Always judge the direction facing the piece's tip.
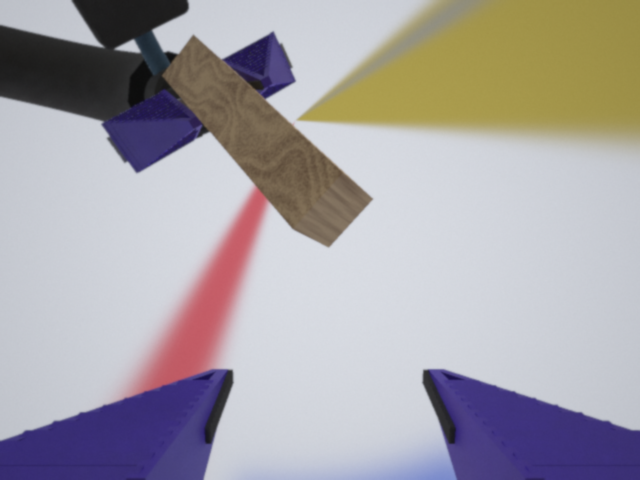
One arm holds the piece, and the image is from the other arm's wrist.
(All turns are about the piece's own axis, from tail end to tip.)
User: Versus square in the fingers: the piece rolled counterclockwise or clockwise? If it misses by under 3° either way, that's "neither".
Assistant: Counterclockwise
